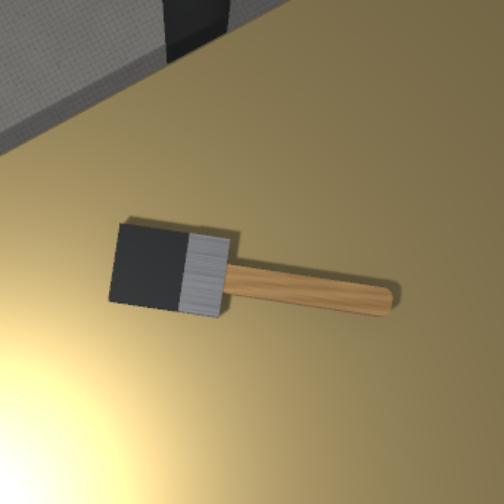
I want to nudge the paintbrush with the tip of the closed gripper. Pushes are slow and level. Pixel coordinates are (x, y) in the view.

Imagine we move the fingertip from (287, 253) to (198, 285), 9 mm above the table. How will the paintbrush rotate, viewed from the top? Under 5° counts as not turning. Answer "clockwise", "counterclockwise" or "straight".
straight

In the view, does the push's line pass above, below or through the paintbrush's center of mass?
Through it

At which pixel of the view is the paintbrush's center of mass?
(222, 278)

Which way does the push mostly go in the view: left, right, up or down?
left
